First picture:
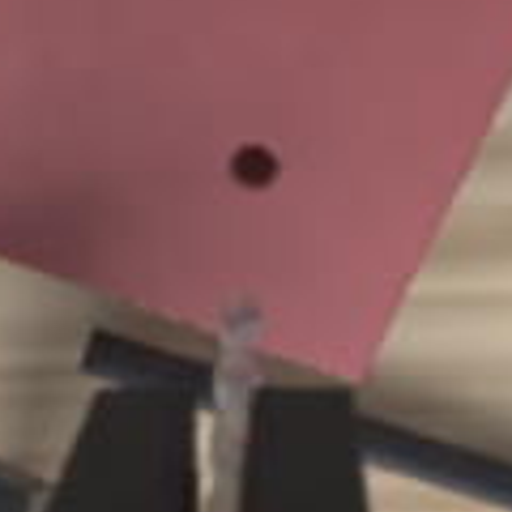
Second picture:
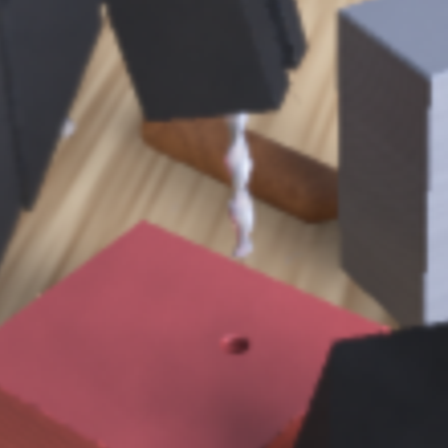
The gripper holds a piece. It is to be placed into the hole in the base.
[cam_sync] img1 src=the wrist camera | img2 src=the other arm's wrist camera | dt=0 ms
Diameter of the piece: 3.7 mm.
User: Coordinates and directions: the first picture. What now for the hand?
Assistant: Shift the piece 2.3 mm nearer to the camera. Then slide it straight in.
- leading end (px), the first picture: x=244, y=304
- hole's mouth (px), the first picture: x=255, y=167
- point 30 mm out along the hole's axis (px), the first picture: x=241, y=350
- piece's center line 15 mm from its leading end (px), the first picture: x=236, y=408
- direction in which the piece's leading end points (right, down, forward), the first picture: [0.00, -0.61, 0.79]
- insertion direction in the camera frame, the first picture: [0.00, -0.61, 0.79]
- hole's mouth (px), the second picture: x=235, y=344
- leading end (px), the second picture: x=242, y=252
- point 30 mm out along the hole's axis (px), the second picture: x=224, y=192
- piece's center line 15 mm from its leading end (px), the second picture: x=237, y=171
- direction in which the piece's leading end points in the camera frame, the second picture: [-0.01, 0.89, 0.45]
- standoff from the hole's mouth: 19.5 mm
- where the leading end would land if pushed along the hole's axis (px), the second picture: x=249, y=347
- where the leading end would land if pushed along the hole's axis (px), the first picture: x=252, y=190
